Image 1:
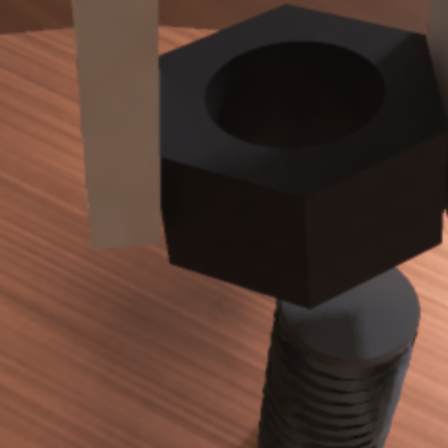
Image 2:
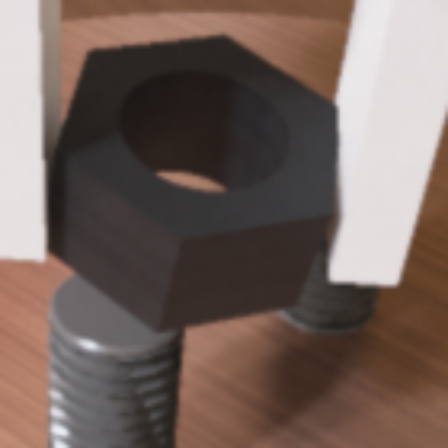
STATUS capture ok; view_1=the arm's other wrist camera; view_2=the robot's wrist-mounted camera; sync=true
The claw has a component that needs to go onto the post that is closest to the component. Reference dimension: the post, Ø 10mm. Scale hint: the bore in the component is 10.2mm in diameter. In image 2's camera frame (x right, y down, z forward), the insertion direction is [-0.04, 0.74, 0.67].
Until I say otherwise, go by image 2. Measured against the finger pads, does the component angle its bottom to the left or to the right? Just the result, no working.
left

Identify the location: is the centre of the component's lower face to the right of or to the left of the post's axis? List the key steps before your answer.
Bottom at [179, 228], post at [118, 304]
Gap along the axis ≈ 8.1 mm
Pushed straight on, it lands at [171, 324]
Its miss has a component of 54.2 px to the right
Scale that way ≈ 14.47 px/mm
Offset = 54.2 / 14.47 = 3.7 mm
Final answer: right

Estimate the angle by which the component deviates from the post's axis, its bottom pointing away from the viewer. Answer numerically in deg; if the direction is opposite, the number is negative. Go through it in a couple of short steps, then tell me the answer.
Bottom at [179, 228]
10 mm back along its center line: [210, 108]
If it were straight, that would be at [192, 89]
The difference has a component of 14.7 px toward the viewer
At about 8.86 px/mm, that's 14.7 / 8.86 = 1.7 mm
Its upper end leans asin(1.7 / 10) = 10° that way, so its bottom points away from the viewer
Final answer: 10

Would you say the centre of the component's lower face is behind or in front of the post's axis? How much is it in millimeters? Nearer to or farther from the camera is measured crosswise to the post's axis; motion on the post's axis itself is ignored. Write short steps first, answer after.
Image 2: bottom at [179, 228], post at [118, 304]
Image 1: bottom at [300, 206], post at [349, 302]
Let g be the gap along the axis, d the offset away from image 2's camera, and s the offset to the right in image 2
s ≈ 3.7 mm
In image 2 it looks 5.0 mm out along the axis: 0.77 g + 0.64 d - 0.02 s = 5.0
In image 1 it looks 5.2 mm out along the axis: 0.6 g - 0.75 d - 0.28 s = 5.2
Solving: g = 8.1 mm, d = -1.8 mm
Final answer: in front, 1.8 mm

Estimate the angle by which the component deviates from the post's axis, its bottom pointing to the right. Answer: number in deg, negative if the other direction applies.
-6

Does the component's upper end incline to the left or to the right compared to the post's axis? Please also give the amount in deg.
right, 6°
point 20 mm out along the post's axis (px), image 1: [396, 80]
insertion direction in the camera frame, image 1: [-0.05, 0.58, 0.82]
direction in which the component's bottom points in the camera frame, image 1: [0.08, 0.69, 0.72]
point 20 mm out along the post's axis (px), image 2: [131, 41]
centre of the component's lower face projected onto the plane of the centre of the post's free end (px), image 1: [289, 285]
